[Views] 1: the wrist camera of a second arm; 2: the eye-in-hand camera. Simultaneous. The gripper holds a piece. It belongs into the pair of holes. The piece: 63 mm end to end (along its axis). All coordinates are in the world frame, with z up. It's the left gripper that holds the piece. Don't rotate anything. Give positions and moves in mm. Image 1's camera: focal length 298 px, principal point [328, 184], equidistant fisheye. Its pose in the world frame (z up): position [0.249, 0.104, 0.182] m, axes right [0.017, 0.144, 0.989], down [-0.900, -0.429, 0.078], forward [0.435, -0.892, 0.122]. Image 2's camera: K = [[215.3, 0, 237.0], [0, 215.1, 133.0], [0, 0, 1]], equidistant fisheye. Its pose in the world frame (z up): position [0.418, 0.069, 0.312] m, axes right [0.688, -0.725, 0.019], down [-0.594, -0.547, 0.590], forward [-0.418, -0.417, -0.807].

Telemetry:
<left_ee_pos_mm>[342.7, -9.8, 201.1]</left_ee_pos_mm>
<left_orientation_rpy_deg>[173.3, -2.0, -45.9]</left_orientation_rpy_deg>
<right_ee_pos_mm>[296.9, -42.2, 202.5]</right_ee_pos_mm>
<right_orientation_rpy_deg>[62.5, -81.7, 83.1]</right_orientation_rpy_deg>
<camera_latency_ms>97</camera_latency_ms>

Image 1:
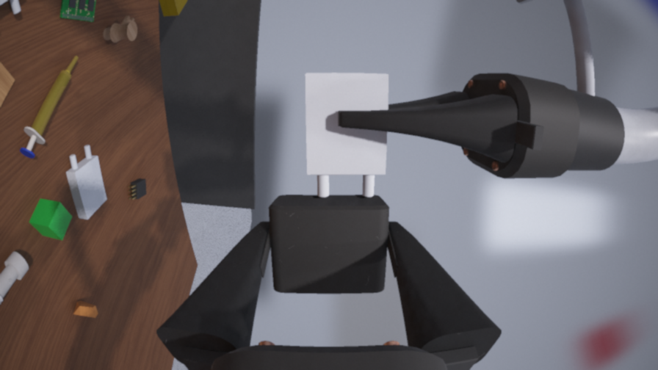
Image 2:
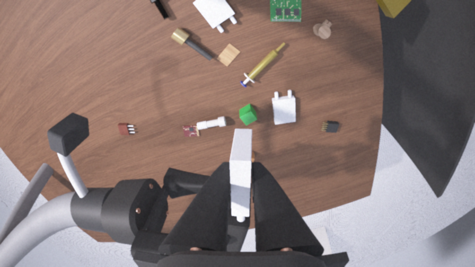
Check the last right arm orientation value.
[62.5, -81.7, 83.1]
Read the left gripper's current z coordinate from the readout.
201.1 mm
